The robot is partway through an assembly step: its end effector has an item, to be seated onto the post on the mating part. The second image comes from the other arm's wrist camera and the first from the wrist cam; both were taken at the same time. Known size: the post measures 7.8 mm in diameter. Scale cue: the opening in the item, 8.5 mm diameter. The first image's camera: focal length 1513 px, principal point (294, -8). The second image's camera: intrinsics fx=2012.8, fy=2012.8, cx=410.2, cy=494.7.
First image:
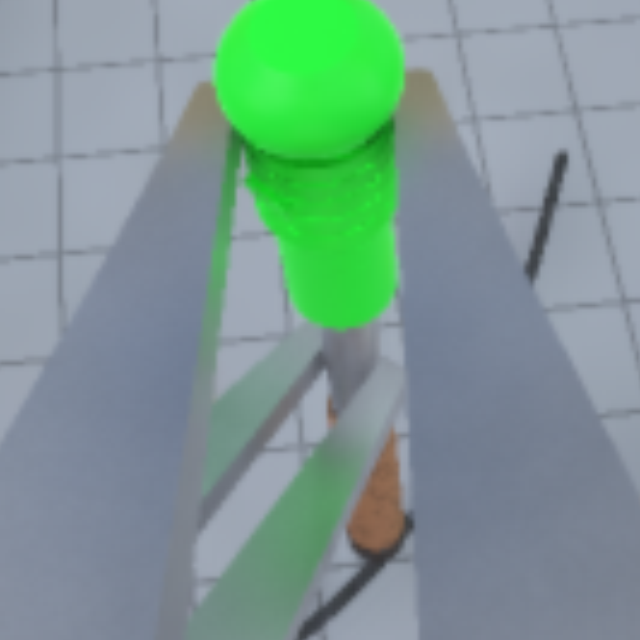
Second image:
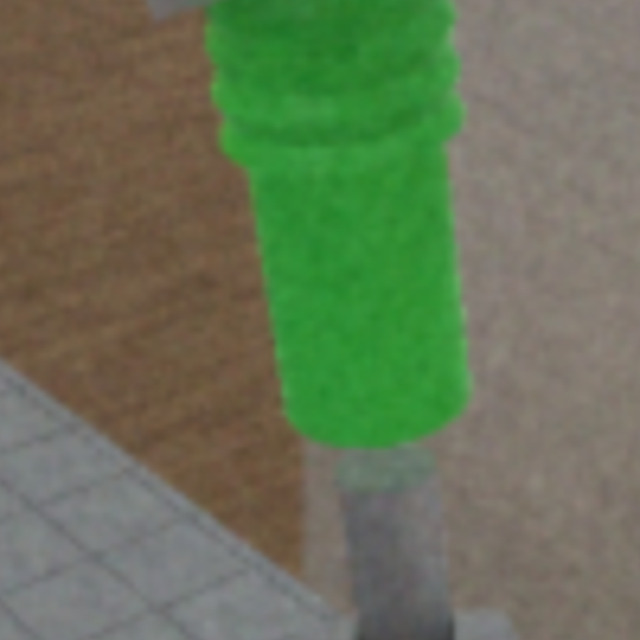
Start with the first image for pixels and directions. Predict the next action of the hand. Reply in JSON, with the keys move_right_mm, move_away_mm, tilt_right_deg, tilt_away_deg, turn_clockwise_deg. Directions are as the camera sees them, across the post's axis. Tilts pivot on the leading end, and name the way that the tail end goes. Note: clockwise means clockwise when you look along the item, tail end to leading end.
{"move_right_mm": 0.0, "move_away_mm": 0.1, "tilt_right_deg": 1, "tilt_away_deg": 0, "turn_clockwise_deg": 0}

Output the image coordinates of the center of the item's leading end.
(342, 279)

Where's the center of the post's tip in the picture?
(345, 300)

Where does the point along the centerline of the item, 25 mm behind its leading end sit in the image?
(325, 173)

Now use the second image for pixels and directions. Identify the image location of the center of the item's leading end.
(378, 402)

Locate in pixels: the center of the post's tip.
(385, 467)

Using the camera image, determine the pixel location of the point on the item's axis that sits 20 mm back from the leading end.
(346, 156)

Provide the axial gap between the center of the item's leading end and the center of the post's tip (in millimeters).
5.8

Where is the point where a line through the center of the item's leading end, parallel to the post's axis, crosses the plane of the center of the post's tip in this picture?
(386, 467)

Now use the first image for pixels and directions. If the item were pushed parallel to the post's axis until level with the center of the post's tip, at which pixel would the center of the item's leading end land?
(345, 301)

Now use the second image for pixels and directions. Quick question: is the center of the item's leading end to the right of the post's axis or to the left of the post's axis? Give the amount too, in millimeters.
0.0 mm
